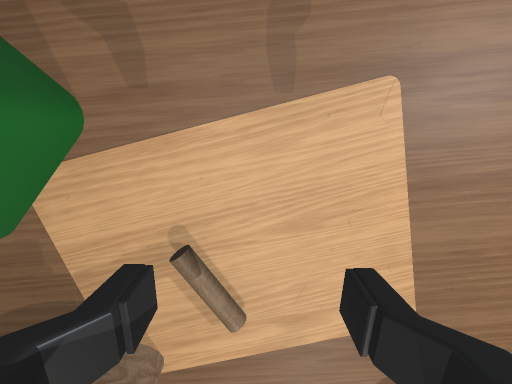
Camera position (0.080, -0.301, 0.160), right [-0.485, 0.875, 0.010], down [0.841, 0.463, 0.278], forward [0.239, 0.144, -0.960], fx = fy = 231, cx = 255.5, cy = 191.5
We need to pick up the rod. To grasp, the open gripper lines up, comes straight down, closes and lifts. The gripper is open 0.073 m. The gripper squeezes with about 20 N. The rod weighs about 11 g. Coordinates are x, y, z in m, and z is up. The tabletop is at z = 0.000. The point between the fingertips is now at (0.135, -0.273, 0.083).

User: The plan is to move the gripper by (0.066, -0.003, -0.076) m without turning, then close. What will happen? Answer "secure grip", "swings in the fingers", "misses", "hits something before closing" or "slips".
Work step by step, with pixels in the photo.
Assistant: Open fingertips: (160, 282) and (254, 283)
Their height above the table: 0.007 m
Way in: clear.
The fingers overlap it by 0.010 m from their tips.
Width at the pads: 0.028 m
Once gripped, the pads press on it head-on.
Weight: about 11 g
Center of mass: (209, 289), 0.005 m horizontally from the middle of where it's gripped
The pads can hold that.
Answer: secure grip

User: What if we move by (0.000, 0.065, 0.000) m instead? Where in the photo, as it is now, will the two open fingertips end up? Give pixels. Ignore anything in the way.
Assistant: (298, 348) and (464, 350)

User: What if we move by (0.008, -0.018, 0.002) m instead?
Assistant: (102, 286) and (294, 289)

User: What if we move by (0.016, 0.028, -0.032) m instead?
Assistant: (215, 289) and (345, 291)

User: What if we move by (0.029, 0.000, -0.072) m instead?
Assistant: (181, 249) and (282, 251)

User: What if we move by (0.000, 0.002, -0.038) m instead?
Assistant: (187, 241) and (319, 243)

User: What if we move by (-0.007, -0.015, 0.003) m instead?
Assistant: (121, 261) and (323, 265)

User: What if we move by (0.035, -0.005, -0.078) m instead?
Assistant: (173, 248) and (270, 250)
